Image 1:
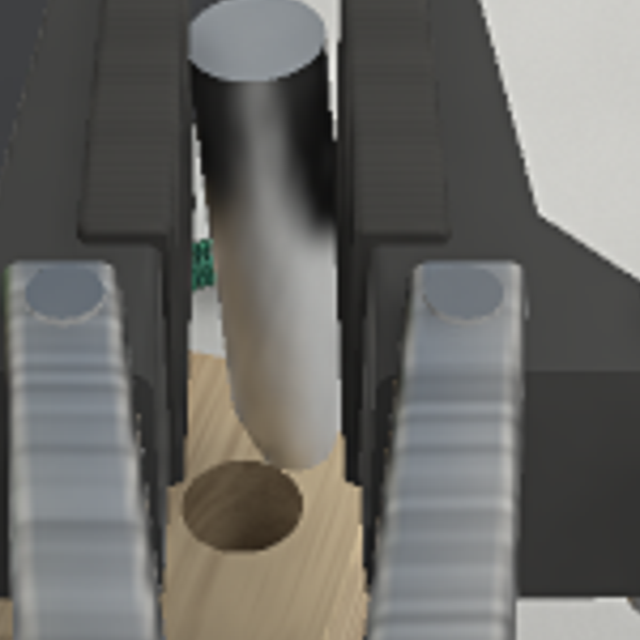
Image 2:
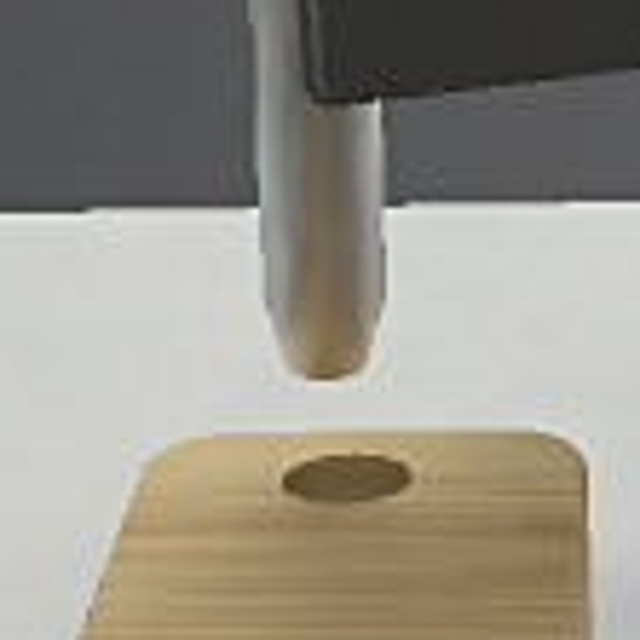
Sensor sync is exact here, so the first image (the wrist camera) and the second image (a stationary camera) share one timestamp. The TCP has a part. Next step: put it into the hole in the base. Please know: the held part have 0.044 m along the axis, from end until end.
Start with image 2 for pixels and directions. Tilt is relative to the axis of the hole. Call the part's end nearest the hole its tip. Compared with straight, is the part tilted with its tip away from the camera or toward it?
It's tilted with its tip away from the camera.

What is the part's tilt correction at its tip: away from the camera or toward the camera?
The tip needs 2° toward the camera.

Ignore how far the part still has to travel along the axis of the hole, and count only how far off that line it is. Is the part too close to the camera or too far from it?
Too far

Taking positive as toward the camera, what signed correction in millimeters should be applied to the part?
+5 mm
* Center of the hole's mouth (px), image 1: [242, 506]
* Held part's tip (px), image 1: [296, 441]
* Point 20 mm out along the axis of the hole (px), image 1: [232, 350]
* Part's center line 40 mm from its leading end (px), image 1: [260, 84]
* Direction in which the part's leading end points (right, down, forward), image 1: [0.08, 0.77, 0.64]
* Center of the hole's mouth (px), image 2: [347, 478]
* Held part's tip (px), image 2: [326, 365]
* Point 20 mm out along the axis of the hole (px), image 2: [333, 247]
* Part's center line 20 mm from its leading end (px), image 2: [319, 136]
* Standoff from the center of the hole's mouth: 8 mm
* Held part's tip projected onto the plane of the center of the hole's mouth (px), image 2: [332, 457]
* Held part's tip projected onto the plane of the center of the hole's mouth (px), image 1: [298, 502]

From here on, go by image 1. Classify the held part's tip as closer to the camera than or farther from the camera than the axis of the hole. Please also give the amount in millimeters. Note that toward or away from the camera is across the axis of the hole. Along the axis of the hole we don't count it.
0 mm
